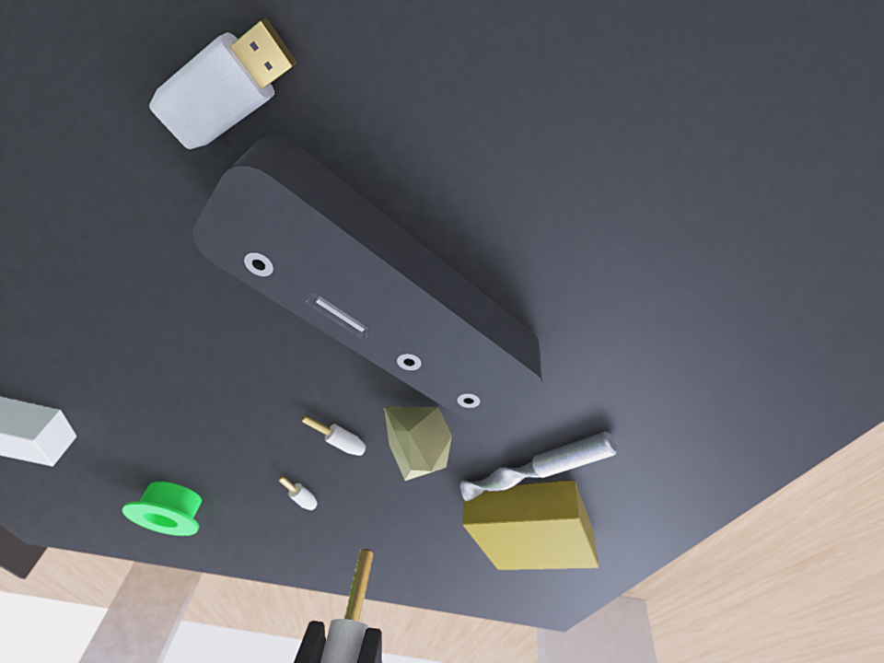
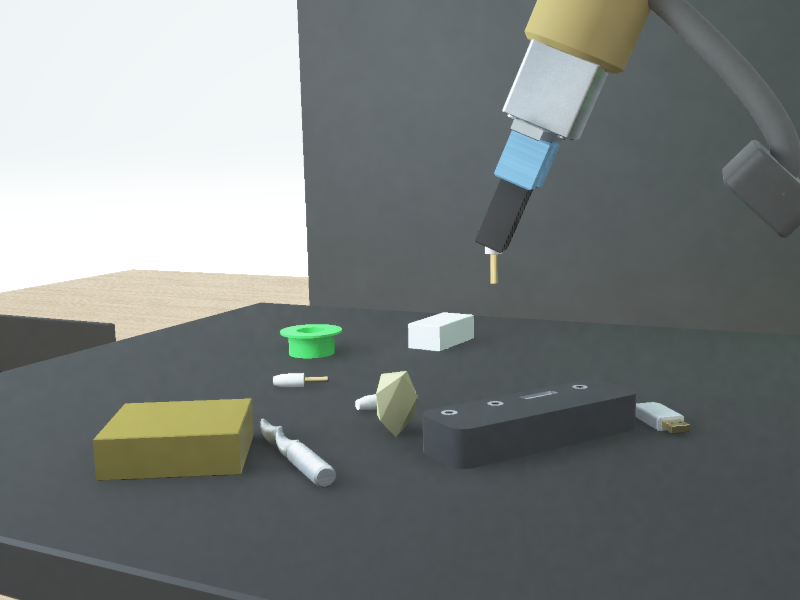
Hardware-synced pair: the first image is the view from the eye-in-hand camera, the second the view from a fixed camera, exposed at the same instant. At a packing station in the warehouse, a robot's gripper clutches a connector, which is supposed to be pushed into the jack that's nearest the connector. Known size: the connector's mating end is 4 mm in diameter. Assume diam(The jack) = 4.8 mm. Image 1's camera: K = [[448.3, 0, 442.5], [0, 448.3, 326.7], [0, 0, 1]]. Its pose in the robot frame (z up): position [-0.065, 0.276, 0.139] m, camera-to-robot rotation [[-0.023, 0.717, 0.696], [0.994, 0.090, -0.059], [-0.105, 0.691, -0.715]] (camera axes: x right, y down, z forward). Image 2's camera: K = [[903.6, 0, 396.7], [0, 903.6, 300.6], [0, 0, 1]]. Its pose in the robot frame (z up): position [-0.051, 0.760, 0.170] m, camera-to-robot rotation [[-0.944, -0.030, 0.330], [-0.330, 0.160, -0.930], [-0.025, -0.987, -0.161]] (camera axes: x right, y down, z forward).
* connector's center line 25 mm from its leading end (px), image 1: [343, 658]
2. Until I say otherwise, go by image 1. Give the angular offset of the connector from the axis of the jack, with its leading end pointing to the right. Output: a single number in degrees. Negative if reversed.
0
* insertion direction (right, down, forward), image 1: [0.11, -0.69, 0.72]
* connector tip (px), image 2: [494, 284]
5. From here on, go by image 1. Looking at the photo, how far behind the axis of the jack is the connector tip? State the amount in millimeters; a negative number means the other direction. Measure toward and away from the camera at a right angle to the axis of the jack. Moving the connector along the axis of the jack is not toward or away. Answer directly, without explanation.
0.5
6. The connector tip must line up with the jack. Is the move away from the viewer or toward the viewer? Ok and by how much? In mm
toward, 0.5 mm
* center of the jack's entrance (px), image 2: [495, 403]
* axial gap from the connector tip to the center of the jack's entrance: 71.2 mm
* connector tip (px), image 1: [366, 550]
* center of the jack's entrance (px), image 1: [409, 362]
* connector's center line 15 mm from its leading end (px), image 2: [493, 258]
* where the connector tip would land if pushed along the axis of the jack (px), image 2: [495, 403]
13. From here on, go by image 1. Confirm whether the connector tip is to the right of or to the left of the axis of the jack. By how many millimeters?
left, 0.6 mm
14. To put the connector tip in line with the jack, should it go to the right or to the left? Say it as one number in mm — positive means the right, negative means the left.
0.6
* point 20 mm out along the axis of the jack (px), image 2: [495, 370]
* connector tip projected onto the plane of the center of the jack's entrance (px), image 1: [407, 362]
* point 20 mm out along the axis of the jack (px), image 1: [400, 403]
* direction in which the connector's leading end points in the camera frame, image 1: [0.11, -0.69, 0.72]
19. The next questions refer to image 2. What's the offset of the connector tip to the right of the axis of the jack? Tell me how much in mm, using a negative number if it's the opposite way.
-0.2
